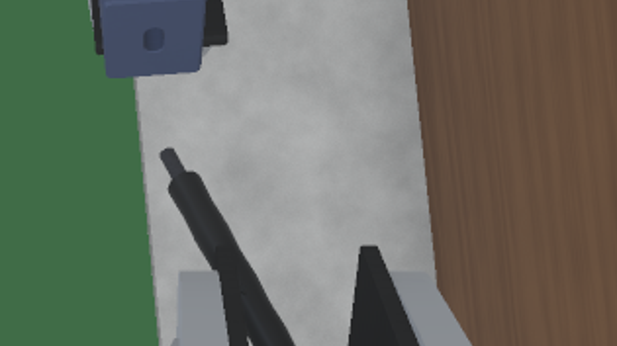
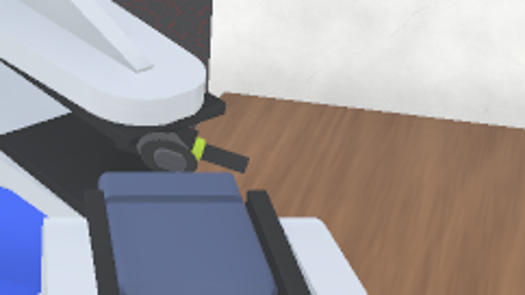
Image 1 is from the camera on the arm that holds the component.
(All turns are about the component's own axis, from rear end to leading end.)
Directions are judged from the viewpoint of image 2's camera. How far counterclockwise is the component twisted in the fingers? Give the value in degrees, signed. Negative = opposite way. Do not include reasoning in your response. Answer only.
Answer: -16

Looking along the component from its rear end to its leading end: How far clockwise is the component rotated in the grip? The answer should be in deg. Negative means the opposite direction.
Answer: -16

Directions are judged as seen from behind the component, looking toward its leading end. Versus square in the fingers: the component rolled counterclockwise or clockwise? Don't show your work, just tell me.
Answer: Counterclockwise

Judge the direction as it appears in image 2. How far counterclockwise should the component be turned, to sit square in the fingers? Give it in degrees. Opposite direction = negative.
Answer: 16

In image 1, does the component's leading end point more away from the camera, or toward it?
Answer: Away
